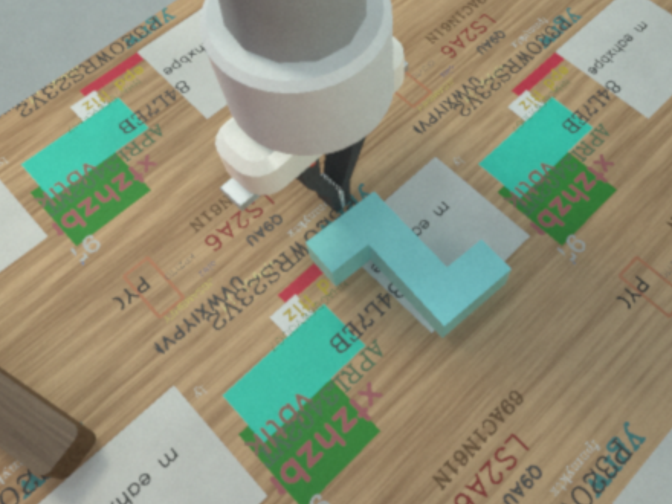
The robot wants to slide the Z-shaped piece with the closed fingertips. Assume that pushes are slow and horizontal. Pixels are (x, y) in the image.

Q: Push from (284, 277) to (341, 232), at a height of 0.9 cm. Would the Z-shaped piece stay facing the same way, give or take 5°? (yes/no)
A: no
